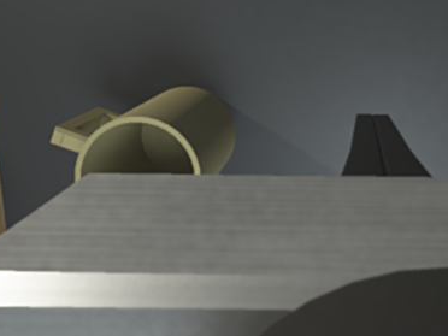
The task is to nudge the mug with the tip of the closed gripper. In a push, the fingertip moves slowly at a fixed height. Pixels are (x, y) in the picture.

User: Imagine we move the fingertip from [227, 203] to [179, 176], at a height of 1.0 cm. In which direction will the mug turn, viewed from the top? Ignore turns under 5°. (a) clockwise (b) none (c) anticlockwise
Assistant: a
